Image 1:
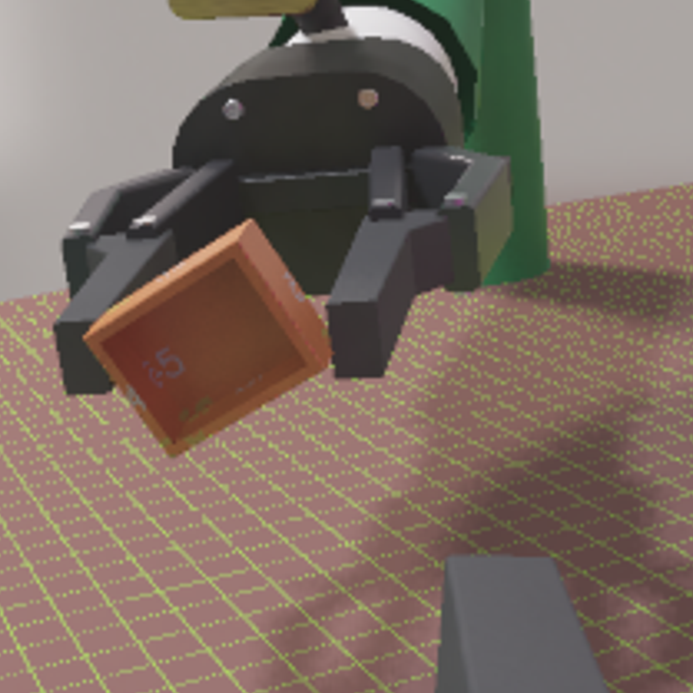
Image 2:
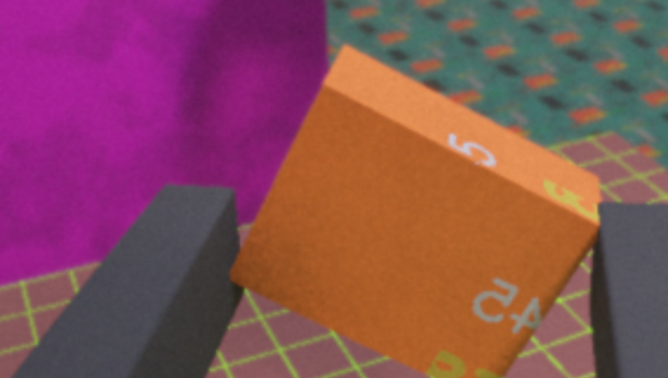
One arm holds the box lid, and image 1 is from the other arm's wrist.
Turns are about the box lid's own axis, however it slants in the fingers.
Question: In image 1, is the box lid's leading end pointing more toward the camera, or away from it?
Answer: toward

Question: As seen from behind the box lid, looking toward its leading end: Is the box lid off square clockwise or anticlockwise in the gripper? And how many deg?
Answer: clockwise, 27°

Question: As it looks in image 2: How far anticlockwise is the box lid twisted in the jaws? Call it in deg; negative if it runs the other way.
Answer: -27

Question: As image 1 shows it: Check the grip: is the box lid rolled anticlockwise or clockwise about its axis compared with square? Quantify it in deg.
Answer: anticlockwise, 27°
